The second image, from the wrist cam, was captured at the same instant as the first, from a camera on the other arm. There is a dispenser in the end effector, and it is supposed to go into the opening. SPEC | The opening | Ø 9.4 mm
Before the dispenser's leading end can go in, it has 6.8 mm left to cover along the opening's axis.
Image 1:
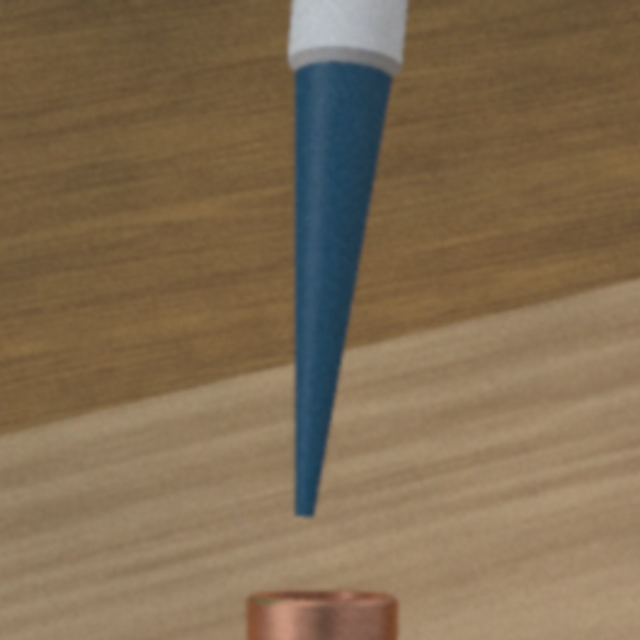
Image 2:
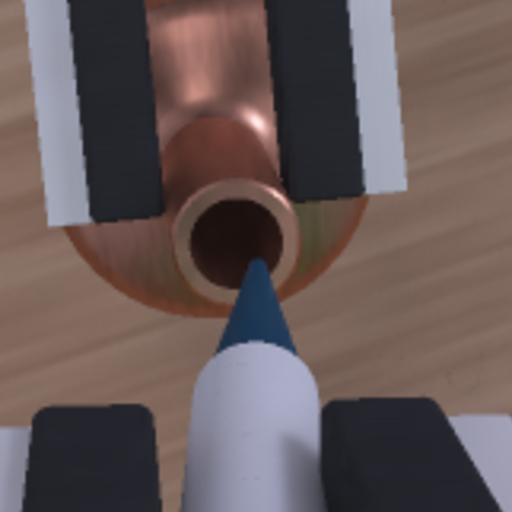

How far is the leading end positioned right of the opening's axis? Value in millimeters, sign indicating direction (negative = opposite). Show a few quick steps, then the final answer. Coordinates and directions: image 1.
Leading end at [304, 517], opening at [322, 595]
Gap along the axis ≈ 6.8 mm
Pushed straight in, it lands at [304, 594]
Its miss has a component of 18.1 px left
Scale that way ≈ 11.48 px/mm
Offset = 18.1 / 11.48 = 1.6 mm
=> -1.6

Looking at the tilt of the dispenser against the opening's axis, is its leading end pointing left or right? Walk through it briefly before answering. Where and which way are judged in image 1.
Leading end at [304, 517]
30 mm back along its center line: [335, 167]
If it were straight, that would be at [306, 164]
The difference has a component of 29.3 px right
At about 11.73 px/mm, that's 29.3 / 11.73 = 2.5 mm
Its rear end leans asin(2.5 / 30) = 5° that way, so its leading end points left
=> left

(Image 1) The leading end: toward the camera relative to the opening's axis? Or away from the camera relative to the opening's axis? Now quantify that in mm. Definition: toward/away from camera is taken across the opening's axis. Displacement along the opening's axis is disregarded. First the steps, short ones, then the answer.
Image 1: leading end at [304, 517], opening at [322, 595]
Image 2: leading end at [257, 267], opening at [236, 243]
Let g be the gap along the axis, d the offset away from image 1's camera, and s the offset to the right in image 1
s ≈ -1.6 mm
In image 1 it looks 6.8 mm out along the axis: 1.0 g + 0.08 d = 6.8
In image 2 it looks 2.7 mm out along the axis: 0.24 g + 0.94 d - 0.24 s = 2.7
Solving: g = 6.7 mm, d = 0.7 mm
=> away, 0.7 mm
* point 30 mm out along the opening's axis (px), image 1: [324, 243]
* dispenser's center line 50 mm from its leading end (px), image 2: [254, 456]
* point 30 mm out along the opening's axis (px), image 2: [260, 324]
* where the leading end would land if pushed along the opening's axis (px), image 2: [252, 251]

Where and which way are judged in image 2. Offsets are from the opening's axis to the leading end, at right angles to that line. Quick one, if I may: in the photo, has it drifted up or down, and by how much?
Down, 0.7 mm

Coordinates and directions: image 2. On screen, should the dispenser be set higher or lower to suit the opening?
higher
